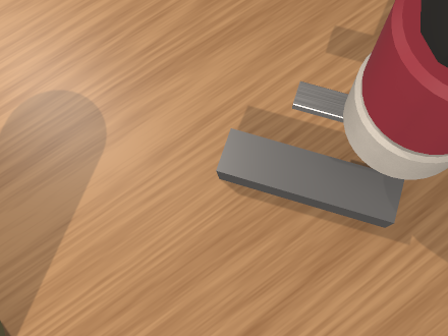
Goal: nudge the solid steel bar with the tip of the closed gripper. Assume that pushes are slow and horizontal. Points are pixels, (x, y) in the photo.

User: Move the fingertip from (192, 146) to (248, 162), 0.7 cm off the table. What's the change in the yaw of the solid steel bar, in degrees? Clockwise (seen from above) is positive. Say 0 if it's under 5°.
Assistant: 0
